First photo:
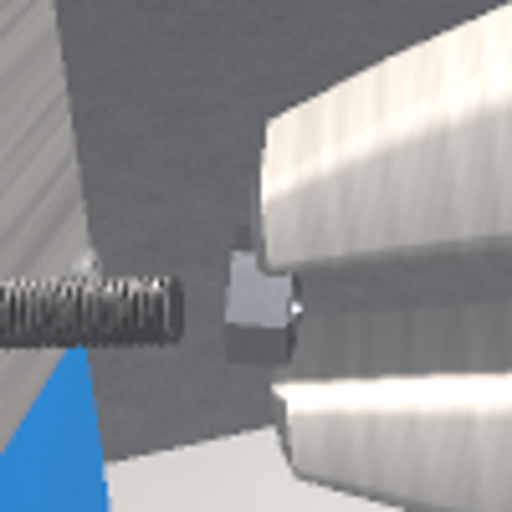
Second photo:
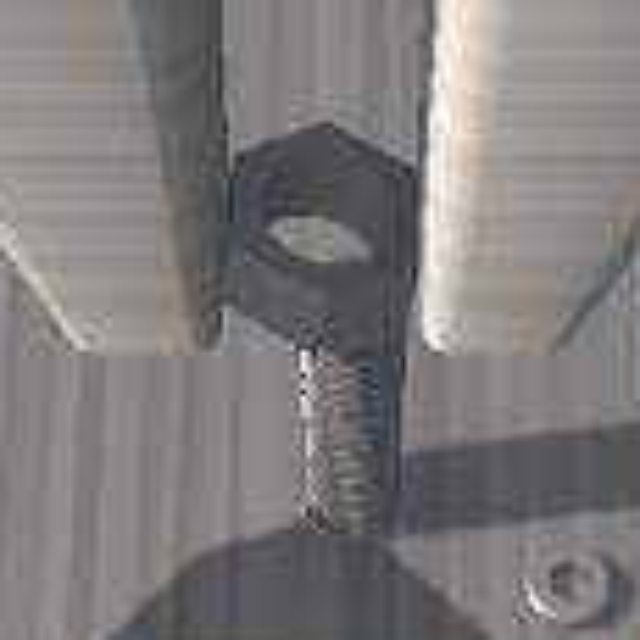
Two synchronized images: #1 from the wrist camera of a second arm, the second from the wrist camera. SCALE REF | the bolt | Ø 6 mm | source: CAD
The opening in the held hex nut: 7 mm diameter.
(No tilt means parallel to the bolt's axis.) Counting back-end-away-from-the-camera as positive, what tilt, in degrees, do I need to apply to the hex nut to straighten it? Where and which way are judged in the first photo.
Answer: -6 degrees

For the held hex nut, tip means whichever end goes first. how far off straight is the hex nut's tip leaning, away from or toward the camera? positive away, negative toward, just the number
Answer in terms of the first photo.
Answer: -6°

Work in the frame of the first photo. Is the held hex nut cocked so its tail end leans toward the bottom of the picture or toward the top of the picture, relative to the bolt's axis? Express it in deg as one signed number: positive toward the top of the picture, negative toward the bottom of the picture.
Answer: -7

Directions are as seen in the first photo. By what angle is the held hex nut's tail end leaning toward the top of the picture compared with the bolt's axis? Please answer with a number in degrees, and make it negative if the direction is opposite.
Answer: -7

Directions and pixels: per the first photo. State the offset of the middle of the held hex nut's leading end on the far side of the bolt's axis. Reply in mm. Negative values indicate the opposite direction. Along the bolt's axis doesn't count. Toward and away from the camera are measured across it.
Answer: -2.5
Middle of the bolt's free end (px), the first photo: [176, 310]
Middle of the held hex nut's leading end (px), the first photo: [231, 292]
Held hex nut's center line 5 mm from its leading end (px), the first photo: [294, 298]
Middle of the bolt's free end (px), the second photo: [354, 300]
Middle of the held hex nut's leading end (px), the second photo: [312, 271]
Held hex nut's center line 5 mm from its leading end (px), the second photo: [328, 208]
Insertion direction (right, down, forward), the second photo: [0.00, 0.39, 0.92]
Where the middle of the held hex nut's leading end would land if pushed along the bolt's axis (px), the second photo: [313, 328]
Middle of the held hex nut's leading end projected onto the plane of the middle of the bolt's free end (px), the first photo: [168, 294]

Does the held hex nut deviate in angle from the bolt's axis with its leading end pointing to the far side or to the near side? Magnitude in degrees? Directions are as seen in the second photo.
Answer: Near side, 3°

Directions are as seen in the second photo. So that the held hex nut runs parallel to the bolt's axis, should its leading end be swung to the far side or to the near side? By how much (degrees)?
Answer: Far side, 3°
